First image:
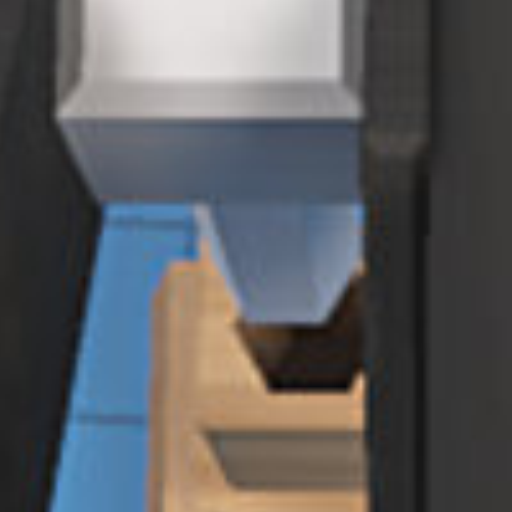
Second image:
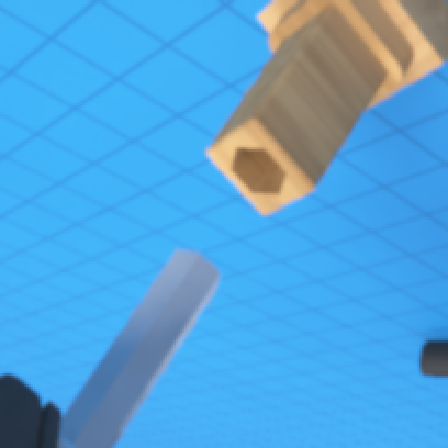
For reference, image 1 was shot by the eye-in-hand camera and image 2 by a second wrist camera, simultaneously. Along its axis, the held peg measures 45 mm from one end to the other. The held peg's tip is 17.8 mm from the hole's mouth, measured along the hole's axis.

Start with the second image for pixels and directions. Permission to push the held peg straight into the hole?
Yes. It's lined up and straight, so slide it straight in.
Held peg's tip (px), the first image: (285, 256)
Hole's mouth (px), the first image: (310, 326)
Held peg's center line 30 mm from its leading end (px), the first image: (244, 85)
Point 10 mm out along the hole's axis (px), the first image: (301, 287)
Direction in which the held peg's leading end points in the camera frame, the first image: [0.00, 0.26, 0.97]
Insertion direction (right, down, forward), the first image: [0.00, 0.26, 0.96]
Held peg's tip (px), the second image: (196, 269)
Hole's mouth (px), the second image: (258, 171)
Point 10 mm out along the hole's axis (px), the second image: (222, 224)
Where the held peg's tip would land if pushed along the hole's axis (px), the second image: (260, 173)
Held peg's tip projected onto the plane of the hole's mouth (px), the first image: (303, 329)
